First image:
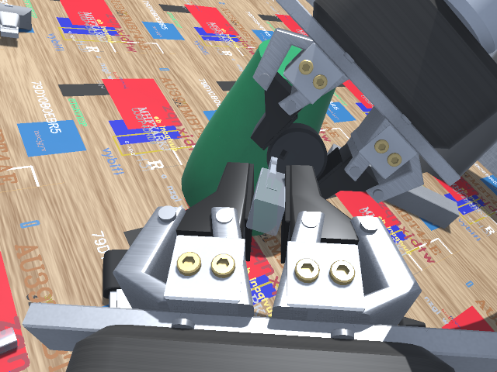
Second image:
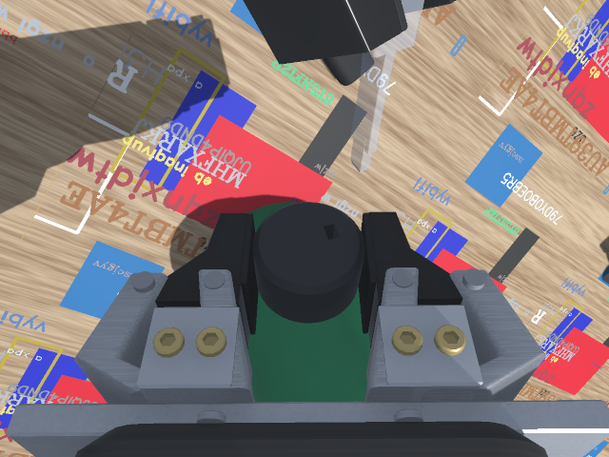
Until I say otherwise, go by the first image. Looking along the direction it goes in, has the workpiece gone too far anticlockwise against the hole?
Yes
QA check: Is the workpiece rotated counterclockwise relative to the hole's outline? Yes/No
Yes
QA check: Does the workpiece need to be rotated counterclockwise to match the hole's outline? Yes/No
No
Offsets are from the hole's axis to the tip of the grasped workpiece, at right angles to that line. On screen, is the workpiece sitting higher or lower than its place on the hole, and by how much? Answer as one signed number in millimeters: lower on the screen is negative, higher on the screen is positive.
+2.3 mm
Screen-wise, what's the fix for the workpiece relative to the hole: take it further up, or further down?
Take it further down on the screen.
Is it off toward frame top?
Yes
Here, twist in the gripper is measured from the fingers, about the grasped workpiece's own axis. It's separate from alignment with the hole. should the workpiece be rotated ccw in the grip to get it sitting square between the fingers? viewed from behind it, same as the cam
yes
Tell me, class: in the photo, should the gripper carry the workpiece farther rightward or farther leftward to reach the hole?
It should carry it farther rightward.
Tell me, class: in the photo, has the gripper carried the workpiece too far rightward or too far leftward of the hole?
It has carried it too far leftward.
